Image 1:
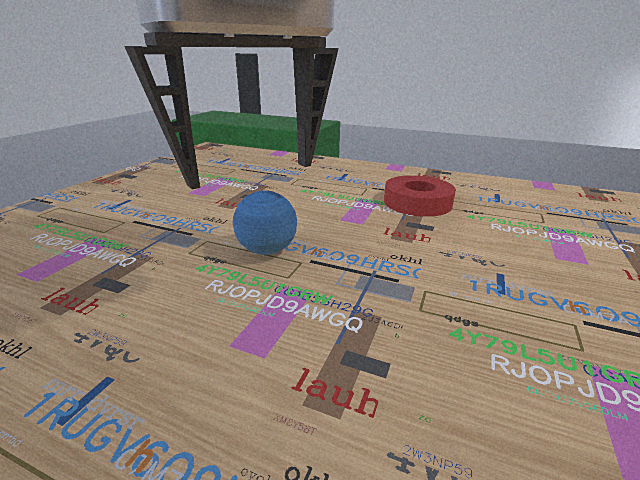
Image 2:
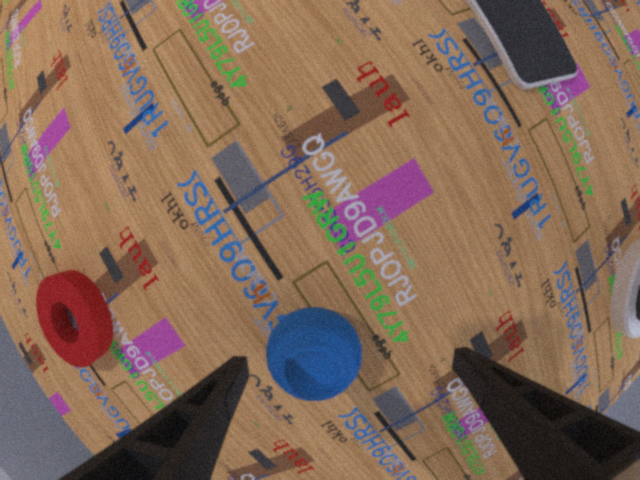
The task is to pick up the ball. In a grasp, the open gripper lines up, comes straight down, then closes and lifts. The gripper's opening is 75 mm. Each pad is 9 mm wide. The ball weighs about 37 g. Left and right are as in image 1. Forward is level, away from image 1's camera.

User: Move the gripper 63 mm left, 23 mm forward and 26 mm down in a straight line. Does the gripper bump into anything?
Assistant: No.
